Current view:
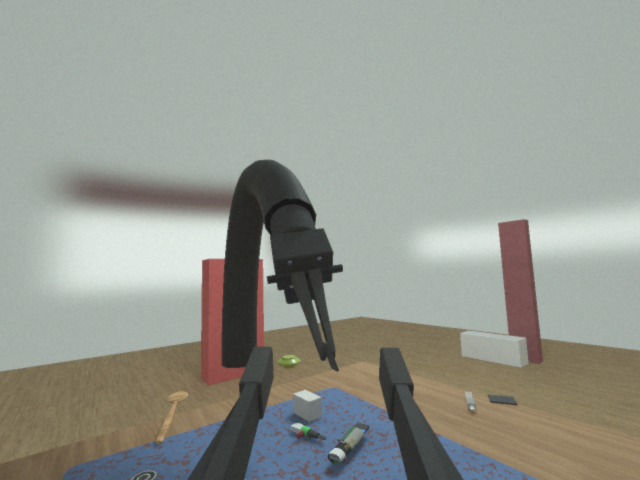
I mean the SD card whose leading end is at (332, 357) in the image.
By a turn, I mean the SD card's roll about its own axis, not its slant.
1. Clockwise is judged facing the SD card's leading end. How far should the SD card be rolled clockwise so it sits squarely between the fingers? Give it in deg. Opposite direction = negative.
11
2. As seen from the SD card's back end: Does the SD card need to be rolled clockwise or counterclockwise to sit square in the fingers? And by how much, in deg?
counterclockwise, 11°
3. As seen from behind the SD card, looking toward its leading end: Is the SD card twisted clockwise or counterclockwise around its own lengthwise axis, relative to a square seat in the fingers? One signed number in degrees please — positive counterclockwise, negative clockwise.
-11
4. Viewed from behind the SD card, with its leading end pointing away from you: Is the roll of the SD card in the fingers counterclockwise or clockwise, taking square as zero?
clockwise
